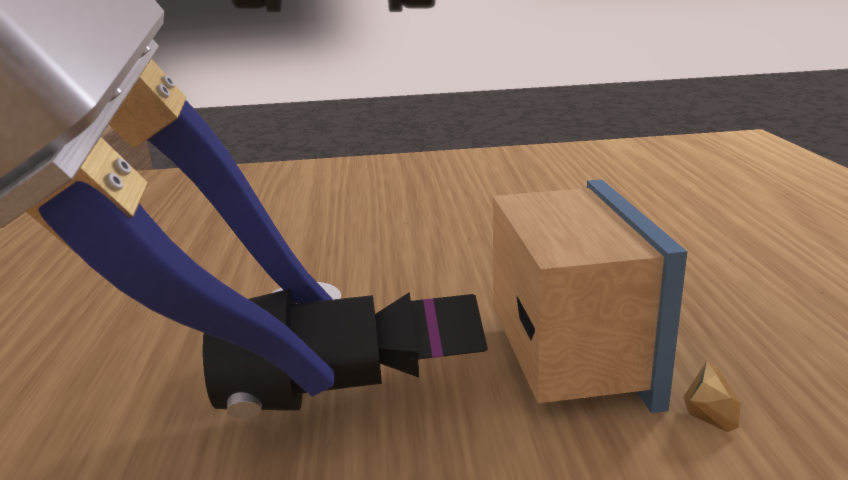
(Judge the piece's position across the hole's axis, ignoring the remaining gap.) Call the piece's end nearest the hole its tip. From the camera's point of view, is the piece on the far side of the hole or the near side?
The far side
